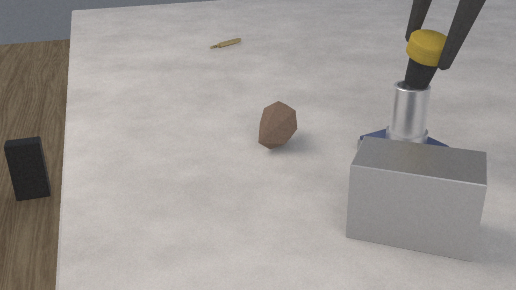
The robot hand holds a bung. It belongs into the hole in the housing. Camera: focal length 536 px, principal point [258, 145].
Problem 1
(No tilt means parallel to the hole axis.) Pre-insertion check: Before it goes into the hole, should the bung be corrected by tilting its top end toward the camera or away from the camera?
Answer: Its top end should be tilted 13° away from the camera.

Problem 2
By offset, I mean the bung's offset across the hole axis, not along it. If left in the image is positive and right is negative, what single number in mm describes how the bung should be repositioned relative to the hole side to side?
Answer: +3 mm

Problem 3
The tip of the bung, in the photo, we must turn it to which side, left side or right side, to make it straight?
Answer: right

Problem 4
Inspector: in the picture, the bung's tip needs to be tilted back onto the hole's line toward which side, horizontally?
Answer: Right

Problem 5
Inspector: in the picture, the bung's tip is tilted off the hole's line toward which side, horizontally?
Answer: Left
